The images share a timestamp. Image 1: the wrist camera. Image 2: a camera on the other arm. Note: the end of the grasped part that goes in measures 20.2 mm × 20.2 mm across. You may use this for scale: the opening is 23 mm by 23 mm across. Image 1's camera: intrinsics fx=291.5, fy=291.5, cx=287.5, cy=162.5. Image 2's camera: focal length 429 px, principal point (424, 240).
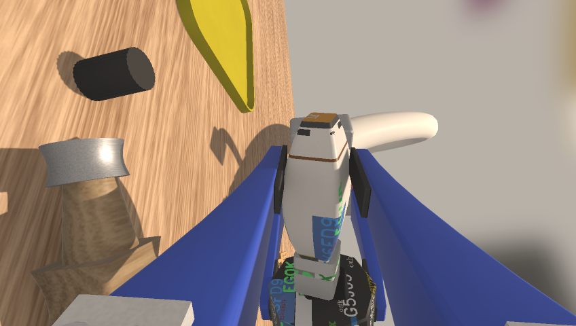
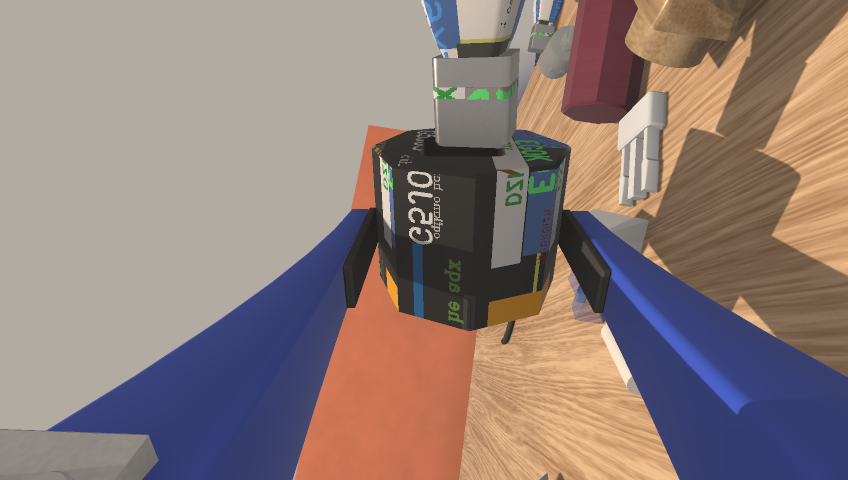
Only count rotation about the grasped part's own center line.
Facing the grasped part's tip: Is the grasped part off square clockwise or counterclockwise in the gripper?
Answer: Counterclockwise
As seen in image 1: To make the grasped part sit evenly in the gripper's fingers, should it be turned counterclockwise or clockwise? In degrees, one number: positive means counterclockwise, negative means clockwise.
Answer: +16
